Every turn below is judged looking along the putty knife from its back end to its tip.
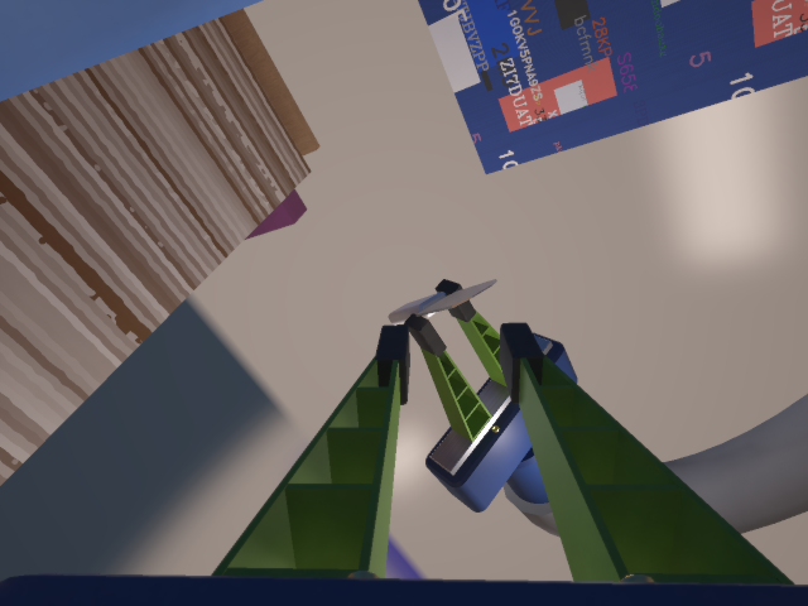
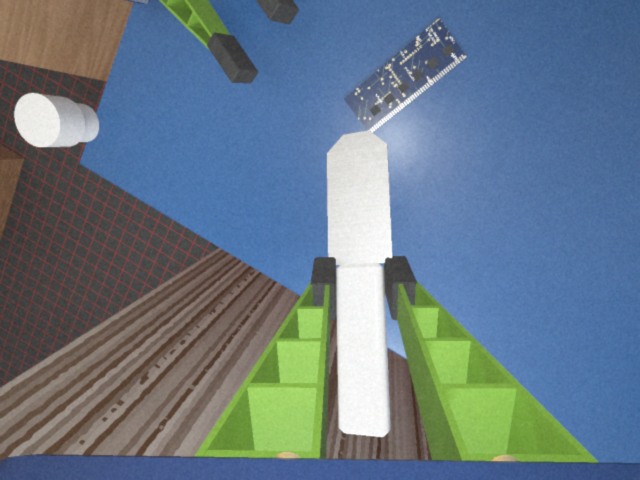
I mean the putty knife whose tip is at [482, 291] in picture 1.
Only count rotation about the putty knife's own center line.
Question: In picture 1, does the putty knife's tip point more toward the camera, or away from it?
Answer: toward
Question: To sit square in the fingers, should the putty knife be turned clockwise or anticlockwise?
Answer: clockwise
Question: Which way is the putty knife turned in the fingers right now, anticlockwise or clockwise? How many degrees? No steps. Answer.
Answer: anticlockwise, 17°
